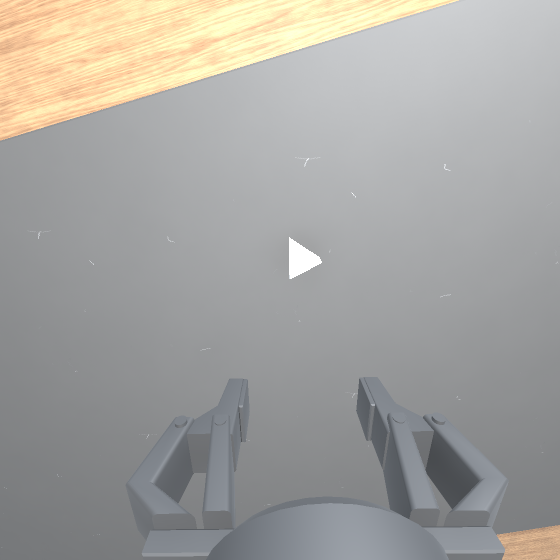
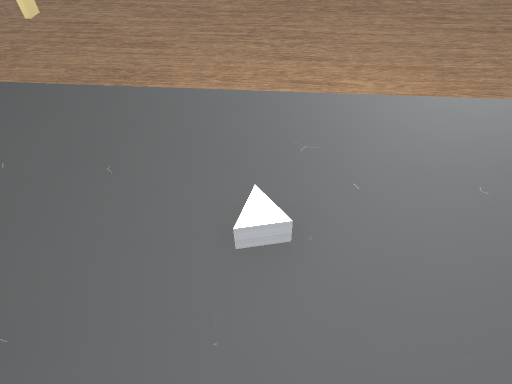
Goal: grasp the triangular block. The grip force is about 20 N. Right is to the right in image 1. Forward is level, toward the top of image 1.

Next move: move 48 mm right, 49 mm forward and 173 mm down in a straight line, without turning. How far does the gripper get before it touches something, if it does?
About 142 mm
